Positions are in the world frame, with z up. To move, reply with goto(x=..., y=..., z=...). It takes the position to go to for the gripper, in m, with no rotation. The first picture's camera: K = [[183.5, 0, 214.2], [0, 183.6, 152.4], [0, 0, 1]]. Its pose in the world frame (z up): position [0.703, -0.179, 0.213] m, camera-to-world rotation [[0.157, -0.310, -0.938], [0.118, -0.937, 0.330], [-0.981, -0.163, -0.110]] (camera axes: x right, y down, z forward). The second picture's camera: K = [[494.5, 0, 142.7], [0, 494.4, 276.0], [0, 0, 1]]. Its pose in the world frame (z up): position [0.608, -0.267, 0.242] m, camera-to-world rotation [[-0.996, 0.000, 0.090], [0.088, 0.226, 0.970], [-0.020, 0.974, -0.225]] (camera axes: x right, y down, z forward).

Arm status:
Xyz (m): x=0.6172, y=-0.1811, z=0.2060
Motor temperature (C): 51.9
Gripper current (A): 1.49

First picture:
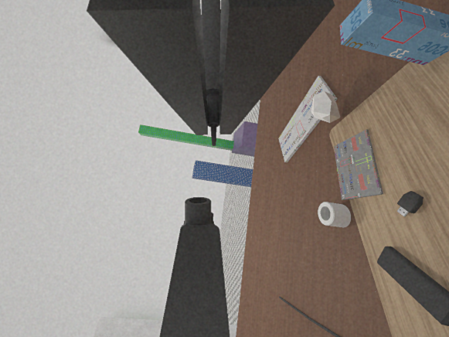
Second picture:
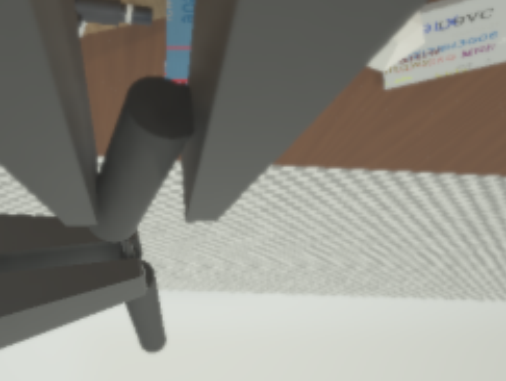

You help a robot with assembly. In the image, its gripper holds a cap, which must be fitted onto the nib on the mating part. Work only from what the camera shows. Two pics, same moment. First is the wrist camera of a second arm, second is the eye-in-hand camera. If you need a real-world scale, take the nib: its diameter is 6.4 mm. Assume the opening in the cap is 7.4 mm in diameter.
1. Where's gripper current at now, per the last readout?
1.49 A

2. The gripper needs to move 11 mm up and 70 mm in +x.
goto(x=0.6872, y=-0.1811, z=0.2170)
